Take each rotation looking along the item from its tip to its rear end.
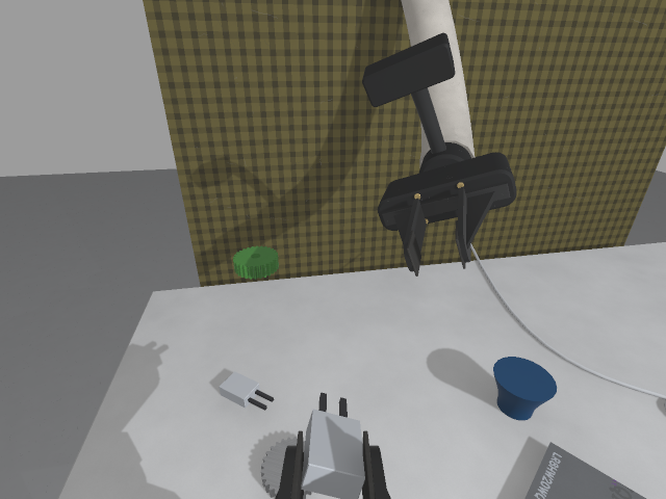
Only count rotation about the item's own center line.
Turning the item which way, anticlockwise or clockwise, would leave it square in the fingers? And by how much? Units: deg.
16° clockwise
